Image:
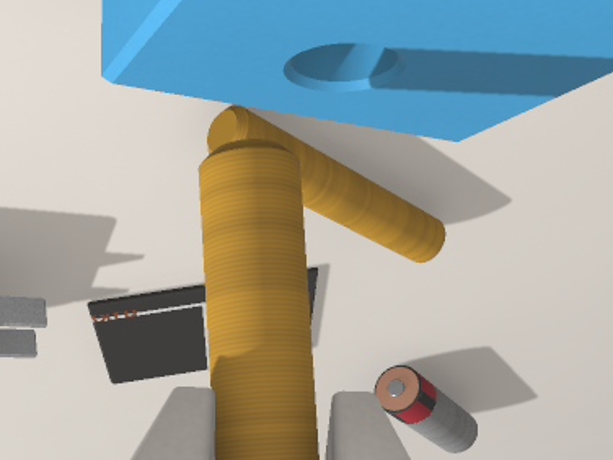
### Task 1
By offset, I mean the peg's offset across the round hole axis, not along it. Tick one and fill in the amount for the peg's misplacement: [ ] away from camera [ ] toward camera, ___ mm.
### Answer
Toward camera, 3 mm
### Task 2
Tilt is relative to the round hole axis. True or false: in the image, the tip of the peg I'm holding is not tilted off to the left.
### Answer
False
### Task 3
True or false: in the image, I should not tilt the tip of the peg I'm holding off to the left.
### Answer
True
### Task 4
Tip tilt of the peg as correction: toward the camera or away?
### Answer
As correction, the tip should be tilted 4° toward the camera.
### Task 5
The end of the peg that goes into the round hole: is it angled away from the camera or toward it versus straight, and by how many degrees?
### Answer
Away from the camera, 4°
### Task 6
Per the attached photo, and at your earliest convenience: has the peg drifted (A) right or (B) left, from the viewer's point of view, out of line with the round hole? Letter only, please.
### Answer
B
